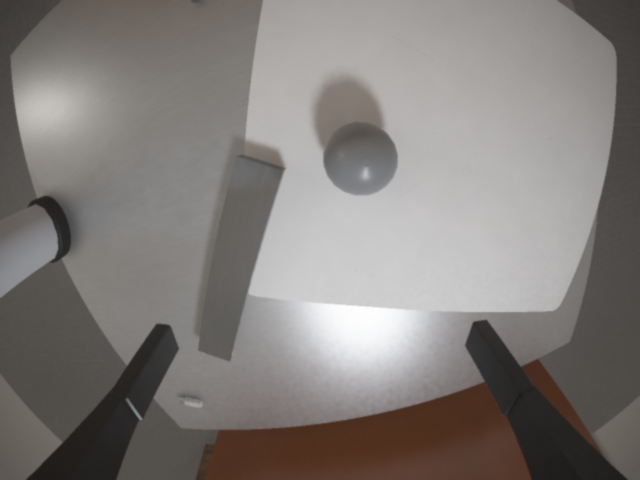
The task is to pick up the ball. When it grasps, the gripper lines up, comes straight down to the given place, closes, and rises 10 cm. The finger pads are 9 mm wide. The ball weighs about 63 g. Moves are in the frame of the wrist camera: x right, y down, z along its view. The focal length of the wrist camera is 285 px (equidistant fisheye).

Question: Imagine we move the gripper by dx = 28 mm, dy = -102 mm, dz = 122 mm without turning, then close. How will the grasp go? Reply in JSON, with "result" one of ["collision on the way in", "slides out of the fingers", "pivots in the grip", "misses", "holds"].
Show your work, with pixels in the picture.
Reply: Open fingertips: (291, 149) and (419, 150)
Their height above the table: 34 mm
Way in: clear.
The fingers overlap it by 24 mm from their tips.
Width at the pads: 56 mm
Once gripped, the pads press on it about 10° from head-on.
Weight: about 63 g
Center of mass: (360, 158), 8 mm horizontally from the middle of where it's gripped
The pads can hold that.
Answer: {"result": "holds"}
